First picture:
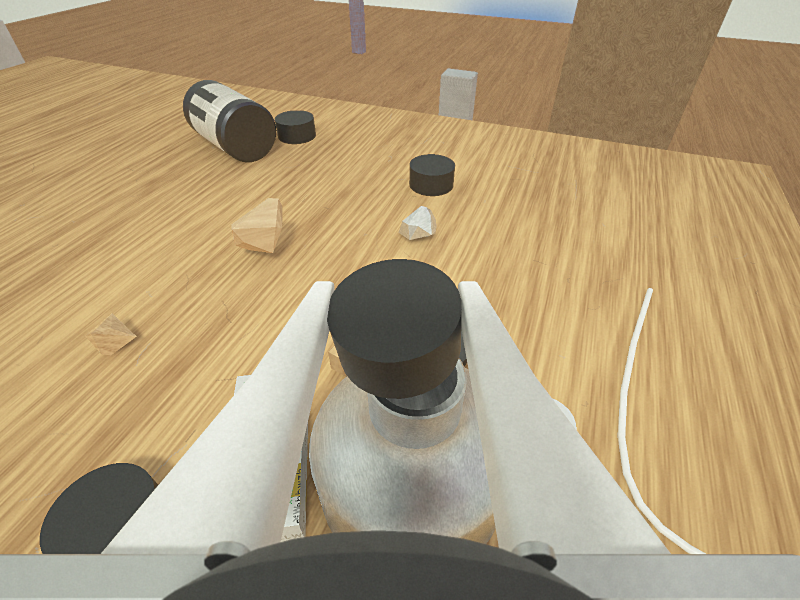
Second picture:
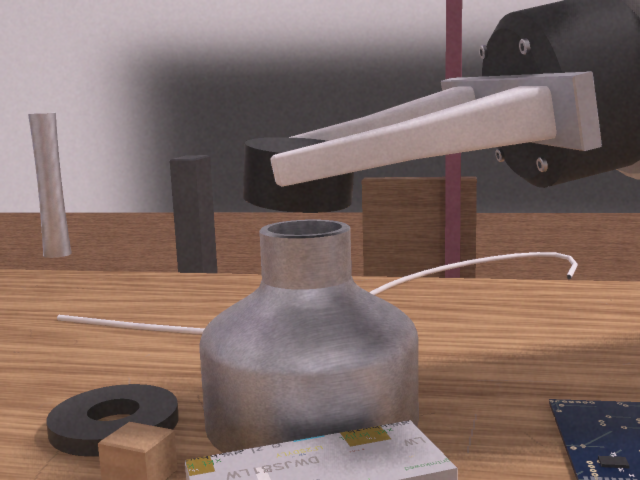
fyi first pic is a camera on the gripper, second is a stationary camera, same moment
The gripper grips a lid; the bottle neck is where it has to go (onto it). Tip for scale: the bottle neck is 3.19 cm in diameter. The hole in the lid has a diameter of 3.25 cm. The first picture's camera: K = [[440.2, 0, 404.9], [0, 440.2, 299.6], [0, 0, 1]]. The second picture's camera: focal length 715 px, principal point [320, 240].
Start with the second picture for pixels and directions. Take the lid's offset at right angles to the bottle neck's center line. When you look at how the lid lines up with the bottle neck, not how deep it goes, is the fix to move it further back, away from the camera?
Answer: Yes
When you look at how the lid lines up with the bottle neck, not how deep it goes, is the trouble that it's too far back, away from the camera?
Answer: No
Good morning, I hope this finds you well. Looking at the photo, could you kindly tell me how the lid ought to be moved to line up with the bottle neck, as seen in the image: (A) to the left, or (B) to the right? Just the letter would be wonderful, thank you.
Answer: B
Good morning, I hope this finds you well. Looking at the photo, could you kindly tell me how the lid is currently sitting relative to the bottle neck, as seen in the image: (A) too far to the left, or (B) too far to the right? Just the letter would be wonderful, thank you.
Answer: A
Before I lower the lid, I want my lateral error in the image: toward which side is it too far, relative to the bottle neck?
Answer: The left.
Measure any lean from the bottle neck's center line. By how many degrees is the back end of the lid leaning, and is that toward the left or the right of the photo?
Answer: 5°, toward the right.
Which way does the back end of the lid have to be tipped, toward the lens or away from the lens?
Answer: Away from the lens
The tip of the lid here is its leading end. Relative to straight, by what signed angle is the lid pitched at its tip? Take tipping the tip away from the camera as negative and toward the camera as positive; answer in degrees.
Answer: -4°
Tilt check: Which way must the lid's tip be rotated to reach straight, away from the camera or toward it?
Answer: The tip must be rotated 4° toward the camera.
